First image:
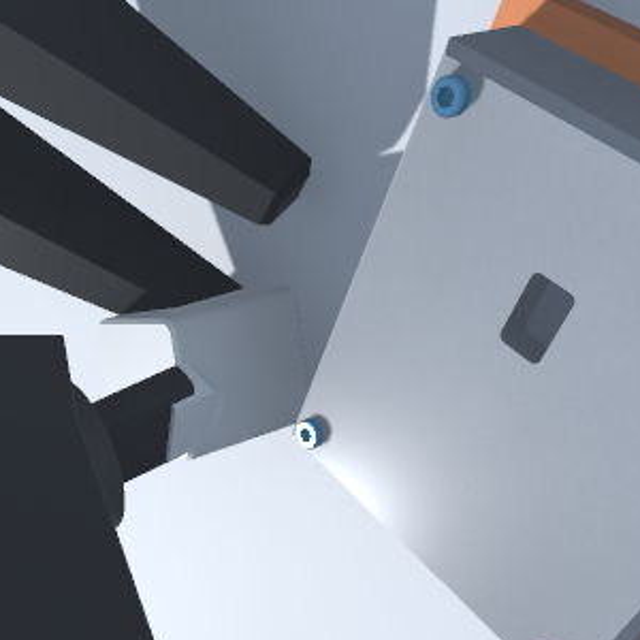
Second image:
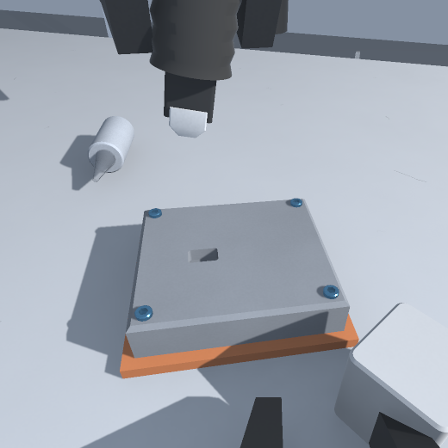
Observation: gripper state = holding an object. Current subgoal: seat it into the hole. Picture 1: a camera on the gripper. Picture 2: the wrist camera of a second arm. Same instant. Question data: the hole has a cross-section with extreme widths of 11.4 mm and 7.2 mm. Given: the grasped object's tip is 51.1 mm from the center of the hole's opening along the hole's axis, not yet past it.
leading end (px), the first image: (215, 394)
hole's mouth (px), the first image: (535, 319)
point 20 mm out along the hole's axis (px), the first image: (429, 354)
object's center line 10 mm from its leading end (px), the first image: (145, 427)
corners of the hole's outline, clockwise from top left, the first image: (535, 269), (577, 298), (536, 367), (497, 337)
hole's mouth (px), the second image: (203, 255)
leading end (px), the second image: (187, 134)
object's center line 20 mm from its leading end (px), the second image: (192, 61)
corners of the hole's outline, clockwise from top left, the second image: (187, 250), (217, 247), (218, 260), (187, 263)
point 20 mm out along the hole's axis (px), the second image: (197, 213)
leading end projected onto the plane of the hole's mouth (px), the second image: (203, 263)
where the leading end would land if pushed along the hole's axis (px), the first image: (510, 300)
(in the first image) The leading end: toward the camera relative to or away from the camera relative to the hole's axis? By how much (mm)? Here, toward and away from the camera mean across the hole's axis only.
3 mm away
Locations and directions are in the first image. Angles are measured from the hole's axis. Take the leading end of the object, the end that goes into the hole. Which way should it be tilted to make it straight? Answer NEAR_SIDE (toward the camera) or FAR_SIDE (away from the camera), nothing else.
FAR_SIDE
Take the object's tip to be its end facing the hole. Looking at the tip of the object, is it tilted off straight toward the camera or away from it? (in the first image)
Toward
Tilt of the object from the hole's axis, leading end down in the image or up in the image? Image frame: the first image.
up
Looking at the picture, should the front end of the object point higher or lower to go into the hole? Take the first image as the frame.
lower
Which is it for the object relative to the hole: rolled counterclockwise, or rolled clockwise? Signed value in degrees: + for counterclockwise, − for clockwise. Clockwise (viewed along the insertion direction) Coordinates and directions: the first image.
-2
